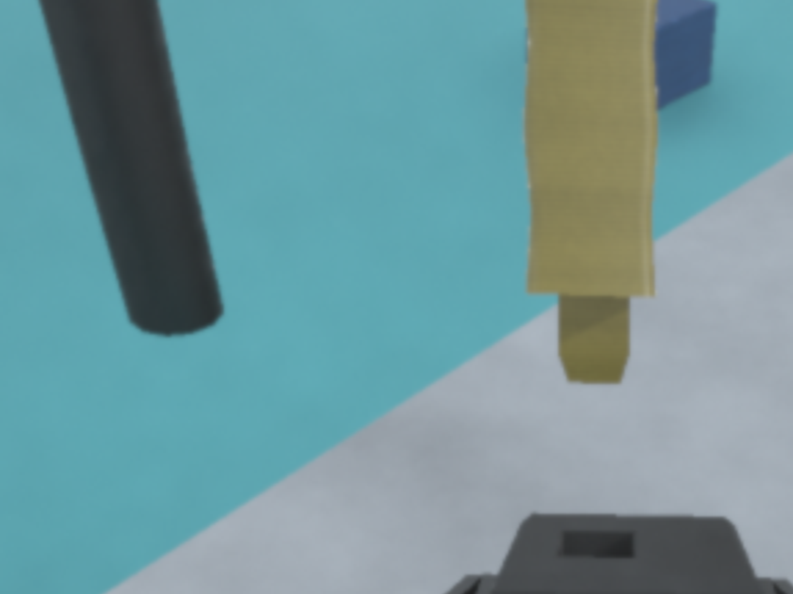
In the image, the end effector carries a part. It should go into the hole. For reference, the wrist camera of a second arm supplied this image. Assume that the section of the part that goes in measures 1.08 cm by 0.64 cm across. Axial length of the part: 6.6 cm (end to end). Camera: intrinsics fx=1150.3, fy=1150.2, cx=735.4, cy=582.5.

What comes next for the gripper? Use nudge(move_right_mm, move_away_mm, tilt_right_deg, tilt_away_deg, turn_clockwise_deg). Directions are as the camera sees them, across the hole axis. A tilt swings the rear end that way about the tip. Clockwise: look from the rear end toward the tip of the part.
nudge(0.3, 0.1, 0, 0, 0)
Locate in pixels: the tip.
[595, 379]
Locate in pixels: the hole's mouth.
[597, 543]
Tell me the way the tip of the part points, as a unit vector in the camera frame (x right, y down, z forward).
[-0.03, 0.97, 0.25]
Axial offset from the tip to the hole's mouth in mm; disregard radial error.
16.1 mm
